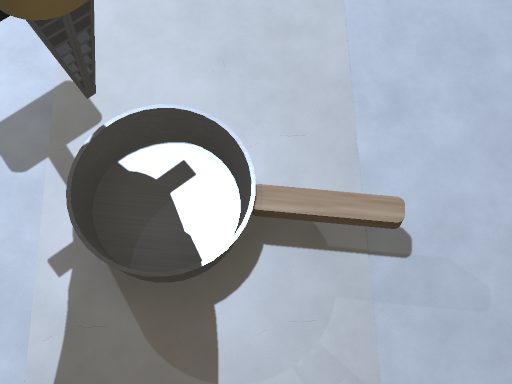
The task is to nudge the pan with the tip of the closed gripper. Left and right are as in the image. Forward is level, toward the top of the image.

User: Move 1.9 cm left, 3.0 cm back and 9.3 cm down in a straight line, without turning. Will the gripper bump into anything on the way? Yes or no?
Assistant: Yes
